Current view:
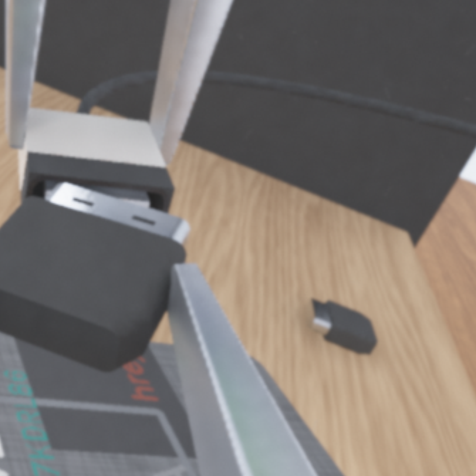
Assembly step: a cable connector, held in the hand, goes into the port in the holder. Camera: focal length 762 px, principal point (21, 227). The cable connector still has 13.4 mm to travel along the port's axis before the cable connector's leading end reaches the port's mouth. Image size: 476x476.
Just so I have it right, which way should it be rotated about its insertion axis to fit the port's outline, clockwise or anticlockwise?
Clockwise
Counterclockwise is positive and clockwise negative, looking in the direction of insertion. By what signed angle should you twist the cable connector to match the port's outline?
-6°
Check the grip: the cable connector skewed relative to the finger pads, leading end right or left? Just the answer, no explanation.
Right
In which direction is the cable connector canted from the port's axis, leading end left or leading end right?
Right
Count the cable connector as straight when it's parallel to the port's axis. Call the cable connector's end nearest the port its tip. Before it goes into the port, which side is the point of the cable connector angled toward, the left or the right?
It's angled toward the right.
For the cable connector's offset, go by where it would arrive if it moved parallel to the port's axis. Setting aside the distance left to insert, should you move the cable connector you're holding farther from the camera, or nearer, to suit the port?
Farther
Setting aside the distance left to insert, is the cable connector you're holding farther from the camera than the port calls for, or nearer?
Nearer
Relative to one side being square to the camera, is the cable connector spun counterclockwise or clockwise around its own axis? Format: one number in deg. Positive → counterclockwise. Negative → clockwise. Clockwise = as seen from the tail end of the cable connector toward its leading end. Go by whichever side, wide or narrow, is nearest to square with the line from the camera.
+23
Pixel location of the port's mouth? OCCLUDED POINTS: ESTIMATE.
(97, 203)
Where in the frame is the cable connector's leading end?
(119, 215)
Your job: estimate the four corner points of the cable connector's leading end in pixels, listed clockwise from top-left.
(55, 179), (191, 220), (185, 252), (54, 210)
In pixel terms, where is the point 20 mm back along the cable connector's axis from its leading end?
(77, 274)
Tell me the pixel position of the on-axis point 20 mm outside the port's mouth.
(109, 253)
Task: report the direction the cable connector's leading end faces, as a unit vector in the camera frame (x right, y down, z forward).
[0.46, -0.54, 0.71]
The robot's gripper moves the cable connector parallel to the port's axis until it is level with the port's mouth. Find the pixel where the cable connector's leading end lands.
(111, 183)
